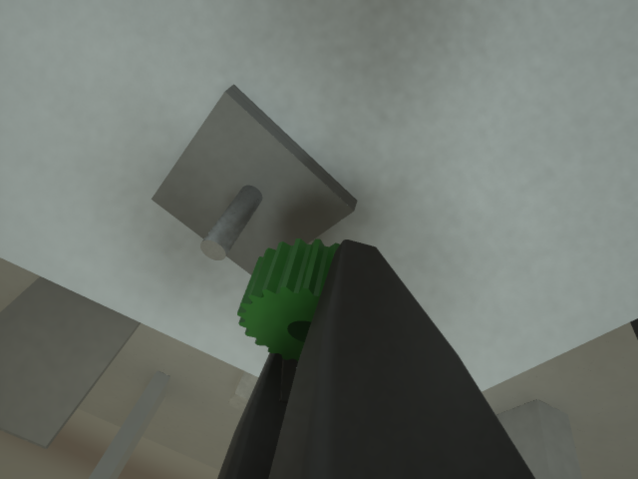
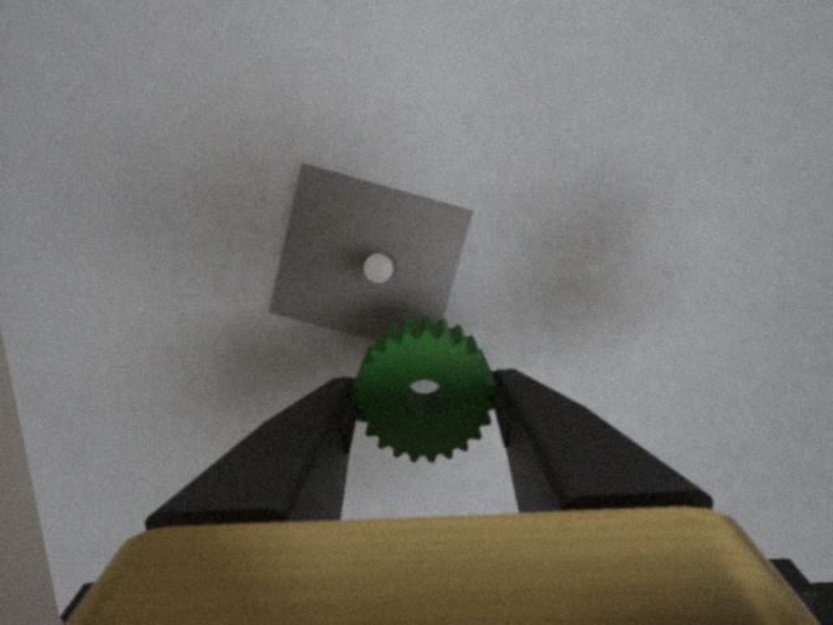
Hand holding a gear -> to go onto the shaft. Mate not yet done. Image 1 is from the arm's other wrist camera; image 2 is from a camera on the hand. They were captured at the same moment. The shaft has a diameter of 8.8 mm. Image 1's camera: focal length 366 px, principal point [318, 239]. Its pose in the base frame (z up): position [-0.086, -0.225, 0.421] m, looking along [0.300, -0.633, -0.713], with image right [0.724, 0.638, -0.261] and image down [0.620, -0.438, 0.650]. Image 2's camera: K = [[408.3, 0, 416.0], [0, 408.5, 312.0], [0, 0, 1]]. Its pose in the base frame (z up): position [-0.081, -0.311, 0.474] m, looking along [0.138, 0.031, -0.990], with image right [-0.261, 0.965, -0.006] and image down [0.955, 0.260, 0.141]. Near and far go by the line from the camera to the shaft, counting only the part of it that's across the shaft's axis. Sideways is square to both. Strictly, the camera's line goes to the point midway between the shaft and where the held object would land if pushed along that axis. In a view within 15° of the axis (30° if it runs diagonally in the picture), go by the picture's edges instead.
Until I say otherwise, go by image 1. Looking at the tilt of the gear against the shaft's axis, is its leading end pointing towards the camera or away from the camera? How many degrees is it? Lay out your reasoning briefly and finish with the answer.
If it were straight, the gear would be seen about 51° from end-on
It's seen about 53° from end-on
Its rear end leans 53 - 51 = 2° away from the camera, so its leading end points towards the camera
=> 2° towards

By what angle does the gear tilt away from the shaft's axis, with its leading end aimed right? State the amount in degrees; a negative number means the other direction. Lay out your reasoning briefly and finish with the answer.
Leading end at [318, 285]
10 mm back along its center line: [312, 313]
If it were straight, that would be at [309, 311]
The difference has a component of 3.6 px right
At about 3.57 px/mm, that's 3.6 / 3.57 = 1.0 mm
Its rear end leans asin(1.0 / 10) = 6° that way, so its leading end points left
=> -6
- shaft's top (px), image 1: [212, 250]
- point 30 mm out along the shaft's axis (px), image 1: [158, 328]
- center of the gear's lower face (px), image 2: [424, 376]
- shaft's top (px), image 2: [378, 268]
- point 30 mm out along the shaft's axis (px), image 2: [365, 272]
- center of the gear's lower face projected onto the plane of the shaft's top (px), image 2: [424, 373]
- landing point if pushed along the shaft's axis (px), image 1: [321, 276]

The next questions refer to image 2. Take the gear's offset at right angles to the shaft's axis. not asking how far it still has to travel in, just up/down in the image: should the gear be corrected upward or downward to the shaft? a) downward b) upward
b

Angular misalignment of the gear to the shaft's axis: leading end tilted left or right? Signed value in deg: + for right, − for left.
+1

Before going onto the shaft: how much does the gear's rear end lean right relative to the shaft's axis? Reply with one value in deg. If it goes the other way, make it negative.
-1

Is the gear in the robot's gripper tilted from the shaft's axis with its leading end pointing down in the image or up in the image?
up

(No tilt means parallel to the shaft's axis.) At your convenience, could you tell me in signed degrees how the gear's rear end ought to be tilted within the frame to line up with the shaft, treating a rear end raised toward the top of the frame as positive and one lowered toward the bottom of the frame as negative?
+6°
